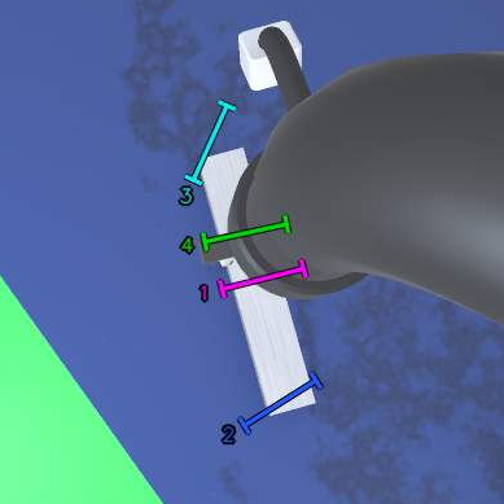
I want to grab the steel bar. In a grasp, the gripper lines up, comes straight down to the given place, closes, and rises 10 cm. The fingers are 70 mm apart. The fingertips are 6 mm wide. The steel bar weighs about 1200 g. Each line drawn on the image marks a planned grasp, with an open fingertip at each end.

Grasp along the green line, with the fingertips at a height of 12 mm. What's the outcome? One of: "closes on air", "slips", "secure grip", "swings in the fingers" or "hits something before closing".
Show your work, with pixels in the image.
Open fingertips: (204, 241) and (286, 224)
Way in: clear.
The fingers overlap it by 7 mm from their tips.
Width at the pads: 38 mm
Once gripped, the pads press on it head-on.
Weight: about 1200 g
Center of mass: (255, 281), 41 mm horizontally from the middle of where it's gripped
That's more twist than the pads can resist.
Answer: swings in the fingers
